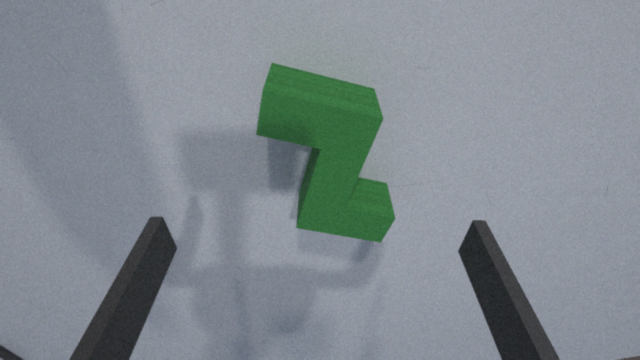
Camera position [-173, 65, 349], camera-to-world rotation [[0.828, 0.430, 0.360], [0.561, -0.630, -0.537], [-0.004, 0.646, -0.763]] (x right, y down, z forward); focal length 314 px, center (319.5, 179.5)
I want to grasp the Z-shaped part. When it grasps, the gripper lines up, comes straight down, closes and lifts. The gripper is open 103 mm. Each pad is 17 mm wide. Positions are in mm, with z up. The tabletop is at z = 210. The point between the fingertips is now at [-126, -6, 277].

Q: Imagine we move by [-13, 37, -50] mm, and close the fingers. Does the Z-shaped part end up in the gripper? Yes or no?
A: No

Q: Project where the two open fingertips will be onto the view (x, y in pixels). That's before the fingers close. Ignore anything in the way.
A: [214, 72] and [473, 75]

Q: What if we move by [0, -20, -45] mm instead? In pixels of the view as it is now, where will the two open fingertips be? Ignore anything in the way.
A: [192, 183] and [399, 185]

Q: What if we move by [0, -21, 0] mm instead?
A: [154, 259] and [420, 262]

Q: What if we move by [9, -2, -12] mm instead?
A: [203, 218] and [463, 221]

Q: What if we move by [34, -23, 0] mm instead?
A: [233, 288] and [472, 291]

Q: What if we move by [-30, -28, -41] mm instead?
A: [120, 170] and [342, 173]

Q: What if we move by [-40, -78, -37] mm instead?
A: [76, 228] and [271, 230]
